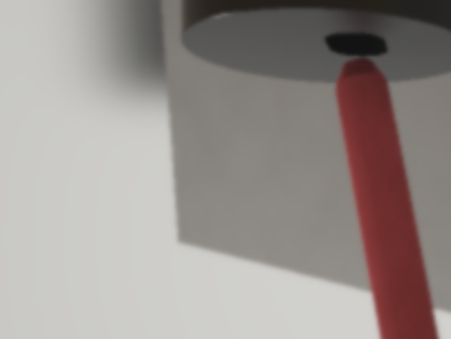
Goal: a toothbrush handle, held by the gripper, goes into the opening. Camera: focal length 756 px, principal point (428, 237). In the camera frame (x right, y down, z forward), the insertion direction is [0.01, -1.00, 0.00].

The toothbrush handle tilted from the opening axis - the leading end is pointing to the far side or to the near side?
Far side

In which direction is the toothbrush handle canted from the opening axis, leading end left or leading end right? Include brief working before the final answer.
Leading end at (359, 70)
30 mm back along its center line: (393, 250)
If it were straight, that would be at (356, 258)
The difference has a component of 35.8 px right
At about 6.48 px/mm, that's 35.8 / 6.48 = 5.5 mm
Its rear end leans asin(5.5 / 30) = 11° that way, so its leading end points left
So: Left

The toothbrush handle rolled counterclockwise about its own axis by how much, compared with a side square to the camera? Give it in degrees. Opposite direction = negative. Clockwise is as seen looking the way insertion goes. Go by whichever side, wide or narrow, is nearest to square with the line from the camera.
3

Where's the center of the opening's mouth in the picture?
(356, 45)

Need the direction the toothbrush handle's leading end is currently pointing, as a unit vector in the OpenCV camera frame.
[-0.19, -0.95, 0.23]

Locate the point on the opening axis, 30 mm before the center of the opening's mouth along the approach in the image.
(354, 237)

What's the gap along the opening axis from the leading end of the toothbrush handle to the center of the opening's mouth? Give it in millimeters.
3.3 mm

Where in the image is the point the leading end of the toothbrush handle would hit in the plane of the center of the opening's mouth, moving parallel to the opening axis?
(359, 49)
